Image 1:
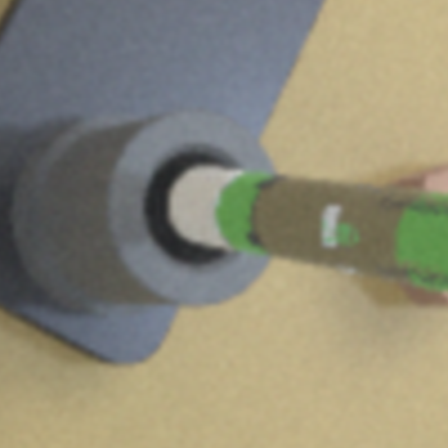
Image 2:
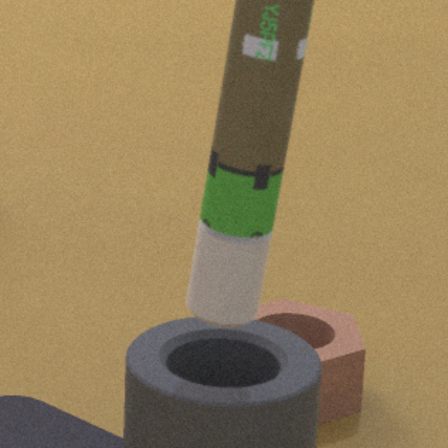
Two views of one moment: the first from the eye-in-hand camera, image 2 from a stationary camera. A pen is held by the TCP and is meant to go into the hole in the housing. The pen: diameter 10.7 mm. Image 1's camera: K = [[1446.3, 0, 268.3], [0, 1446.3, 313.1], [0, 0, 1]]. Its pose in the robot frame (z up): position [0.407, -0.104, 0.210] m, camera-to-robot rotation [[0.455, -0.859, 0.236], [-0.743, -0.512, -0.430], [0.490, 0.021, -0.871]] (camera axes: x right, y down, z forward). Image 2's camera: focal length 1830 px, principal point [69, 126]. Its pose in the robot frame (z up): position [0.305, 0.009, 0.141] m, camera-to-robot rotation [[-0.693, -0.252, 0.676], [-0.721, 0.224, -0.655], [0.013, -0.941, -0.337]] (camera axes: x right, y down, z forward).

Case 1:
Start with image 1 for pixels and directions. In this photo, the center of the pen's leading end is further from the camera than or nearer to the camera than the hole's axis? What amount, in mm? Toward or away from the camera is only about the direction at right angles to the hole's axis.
Nearer, 4 mm
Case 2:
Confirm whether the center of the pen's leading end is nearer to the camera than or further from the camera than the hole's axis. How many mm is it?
Nearer, 4 mm
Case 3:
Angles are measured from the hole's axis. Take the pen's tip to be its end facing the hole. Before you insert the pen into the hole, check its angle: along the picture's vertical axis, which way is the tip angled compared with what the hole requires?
Up
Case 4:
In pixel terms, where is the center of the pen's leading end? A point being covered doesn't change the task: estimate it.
[200, 204]
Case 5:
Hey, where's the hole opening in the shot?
[199, 208]
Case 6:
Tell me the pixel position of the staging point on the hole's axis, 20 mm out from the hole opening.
[264, 201]
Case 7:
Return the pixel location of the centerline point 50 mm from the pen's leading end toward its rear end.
[402, 235]
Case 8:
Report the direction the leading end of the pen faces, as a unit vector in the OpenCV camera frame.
[-0.50, -0.13, 0.86]
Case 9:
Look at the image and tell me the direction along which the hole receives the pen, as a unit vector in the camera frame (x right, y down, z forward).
[-0.49, -0.02, 0.87]
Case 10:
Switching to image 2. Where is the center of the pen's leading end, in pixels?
[220, 313]
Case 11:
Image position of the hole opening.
[223, 357]
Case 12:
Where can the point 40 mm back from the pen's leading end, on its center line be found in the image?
[265, 57]
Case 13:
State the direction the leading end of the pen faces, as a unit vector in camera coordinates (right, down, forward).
[-0.13, 0.93, 0.35]
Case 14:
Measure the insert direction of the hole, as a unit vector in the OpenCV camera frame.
[-0.01, 0.94, 0.34]
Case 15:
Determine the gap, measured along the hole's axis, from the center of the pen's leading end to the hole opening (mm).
9 mm
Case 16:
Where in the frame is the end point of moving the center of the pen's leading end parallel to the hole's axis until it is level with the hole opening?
[218, 370]
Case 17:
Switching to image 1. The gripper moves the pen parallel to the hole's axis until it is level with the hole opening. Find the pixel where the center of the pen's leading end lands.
[172, 207]
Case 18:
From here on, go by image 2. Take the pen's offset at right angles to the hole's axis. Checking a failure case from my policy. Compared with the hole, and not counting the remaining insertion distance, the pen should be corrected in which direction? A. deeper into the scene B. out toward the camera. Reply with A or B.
A
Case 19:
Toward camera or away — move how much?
4 mm away from the camera.
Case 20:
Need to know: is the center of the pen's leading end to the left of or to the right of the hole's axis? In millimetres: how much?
Left, 1 mm
